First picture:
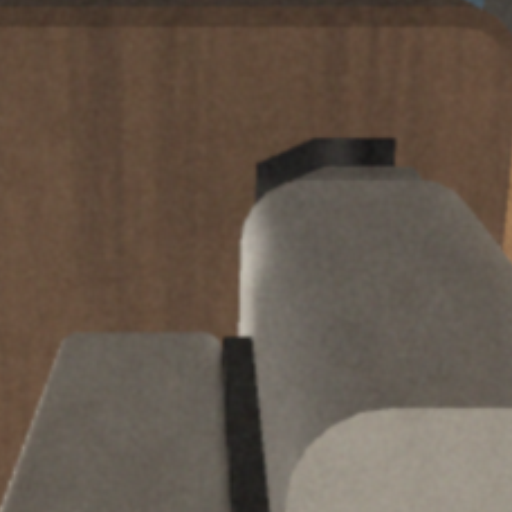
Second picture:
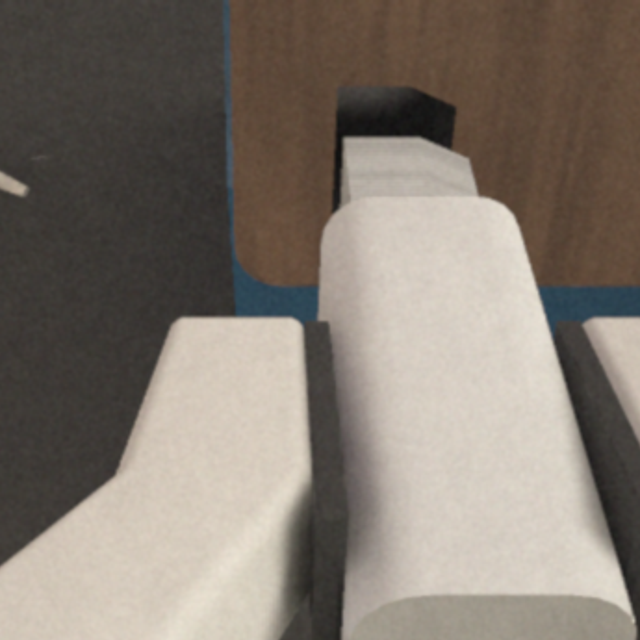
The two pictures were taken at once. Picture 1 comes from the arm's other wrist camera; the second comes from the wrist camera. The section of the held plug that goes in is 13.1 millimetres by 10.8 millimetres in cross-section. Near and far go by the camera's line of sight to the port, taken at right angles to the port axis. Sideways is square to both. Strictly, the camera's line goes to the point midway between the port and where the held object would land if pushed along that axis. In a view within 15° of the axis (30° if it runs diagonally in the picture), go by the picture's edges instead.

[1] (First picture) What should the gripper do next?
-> It's lined up and straight, so push it straight in.

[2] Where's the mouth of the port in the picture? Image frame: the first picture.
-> (322, 221)

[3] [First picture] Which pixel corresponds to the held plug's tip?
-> (334, 252)

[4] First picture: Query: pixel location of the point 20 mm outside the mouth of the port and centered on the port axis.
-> (351, 295)

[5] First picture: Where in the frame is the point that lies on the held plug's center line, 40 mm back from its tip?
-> (420, 475)

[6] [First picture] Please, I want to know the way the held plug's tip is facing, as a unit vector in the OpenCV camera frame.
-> [0.00, -0.43, 0.90]

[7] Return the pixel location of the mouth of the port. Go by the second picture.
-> (392, 152)

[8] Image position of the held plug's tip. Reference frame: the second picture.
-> (401, 203)

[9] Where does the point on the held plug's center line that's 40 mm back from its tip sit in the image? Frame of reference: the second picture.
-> (455, 534)

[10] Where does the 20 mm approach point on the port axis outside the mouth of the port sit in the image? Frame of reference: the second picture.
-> (412, 272)

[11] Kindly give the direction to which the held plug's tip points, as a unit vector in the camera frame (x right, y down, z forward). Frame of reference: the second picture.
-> [0.00, -0.68, 0.73]

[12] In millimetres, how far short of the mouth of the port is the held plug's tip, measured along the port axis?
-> 9.3 mm

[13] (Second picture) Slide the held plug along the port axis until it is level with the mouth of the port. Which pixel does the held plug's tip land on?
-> (392, 152)

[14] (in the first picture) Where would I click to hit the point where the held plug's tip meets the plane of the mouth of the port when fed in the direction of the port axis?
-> (322, 221)
